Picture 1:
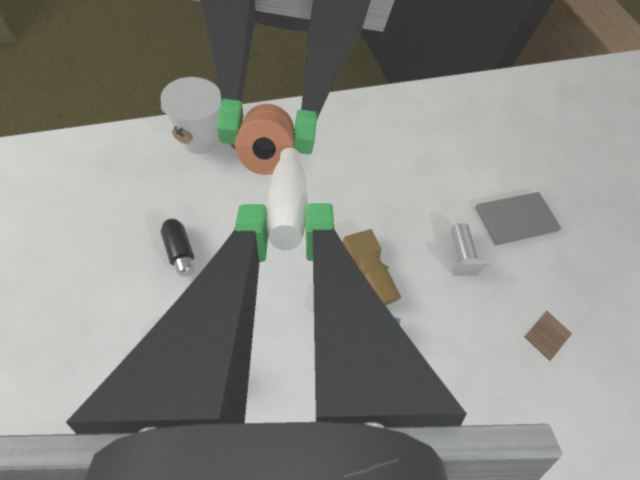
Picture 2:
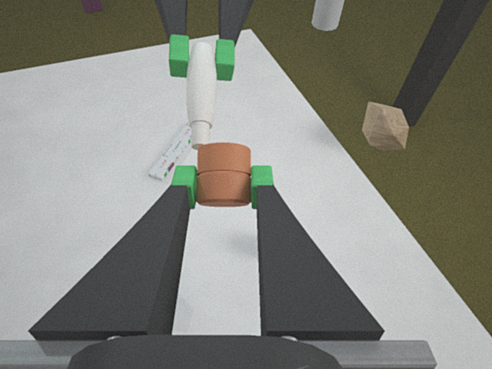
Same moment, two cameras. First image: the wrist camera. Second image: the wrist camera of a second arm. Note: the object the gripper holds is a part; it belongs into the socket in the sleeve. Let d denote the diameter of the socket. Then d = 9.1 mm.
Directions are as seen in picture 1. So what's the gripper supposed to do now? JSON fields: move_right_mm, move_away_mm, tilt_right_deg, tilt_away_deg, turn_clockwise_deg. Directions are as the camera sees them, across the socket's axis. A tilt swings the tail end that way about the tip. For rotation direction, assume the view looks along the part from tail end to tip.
{"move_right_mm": -10.7, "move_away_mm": -0.6, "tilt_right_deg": -1, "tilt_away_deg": -7, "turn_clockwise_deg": 0}
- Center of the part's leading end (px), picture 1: [290, 156]
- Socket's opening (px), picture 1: [264, 148]
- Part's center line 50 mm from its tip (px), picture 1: [285, 236]
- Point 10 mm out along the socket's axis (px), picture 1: [261, 158]
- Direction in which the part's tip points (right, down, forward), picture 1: [-0.02, -0.67, 0.75]
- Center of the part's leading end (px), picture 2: [200, 147]
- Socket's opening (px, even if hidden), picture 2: [224, 149]
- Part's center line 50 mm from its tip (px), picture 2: [202, 51]
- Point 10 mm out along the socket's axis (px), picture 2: [224, 127]
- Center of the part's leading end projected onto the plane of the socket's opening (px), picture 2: [200, 150]
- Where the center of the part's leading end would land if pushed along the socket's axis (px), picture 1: [290, 154]
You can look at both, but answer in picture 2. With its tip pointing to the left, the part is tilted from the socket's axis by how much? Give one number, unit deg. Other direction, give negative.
0
